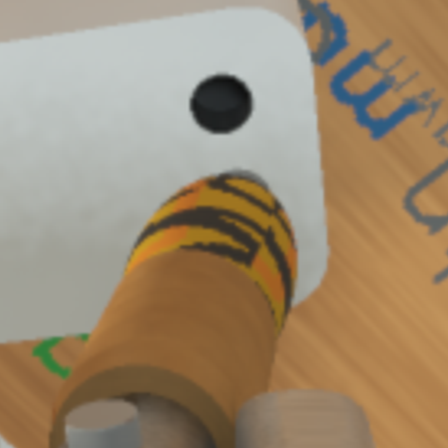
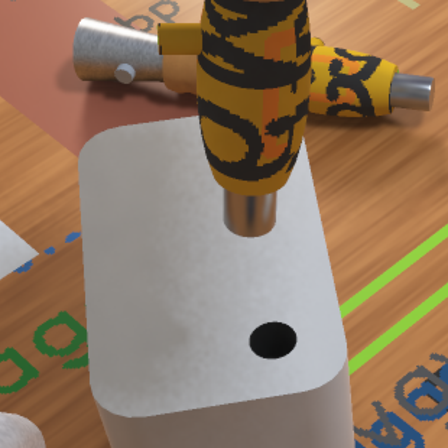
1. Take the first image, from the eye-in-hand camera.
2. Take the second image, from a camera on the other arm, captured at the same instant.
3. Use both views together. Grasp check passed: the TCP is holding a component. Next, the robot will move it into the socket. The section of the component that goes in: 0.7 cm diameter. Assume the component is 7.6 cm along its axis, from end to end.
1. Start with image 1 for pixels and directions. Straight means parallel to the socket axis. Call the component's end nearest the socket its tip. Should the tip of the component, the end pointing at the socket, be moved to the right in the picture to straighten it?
No

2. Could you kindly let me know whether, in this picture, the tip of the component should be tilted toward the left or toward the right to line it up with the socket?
The tip should be tilted toward the left.

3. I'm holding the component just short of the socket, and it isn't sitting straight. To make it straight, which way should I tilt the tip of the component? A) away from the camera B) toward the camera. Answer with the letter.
B

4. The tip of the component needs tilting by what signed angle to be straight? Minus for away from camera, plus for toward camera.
+8°

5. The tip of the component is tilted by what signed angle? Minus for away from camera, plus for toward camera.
-8°

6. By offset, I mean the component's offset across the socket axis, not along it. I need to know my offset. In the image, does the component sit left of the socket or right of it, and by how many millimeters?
Right of it, 1 mm

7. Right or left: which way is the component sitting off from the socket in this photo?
right

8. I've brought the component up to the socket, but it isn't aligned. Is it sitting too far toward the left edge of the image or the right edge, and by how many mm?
The right edge, 1 mm

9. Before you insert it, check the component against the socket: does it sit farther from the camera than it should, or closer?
Farther

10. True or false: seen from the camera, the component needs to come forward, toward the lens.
True

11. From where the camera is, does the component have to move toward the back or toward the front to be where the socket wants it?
front
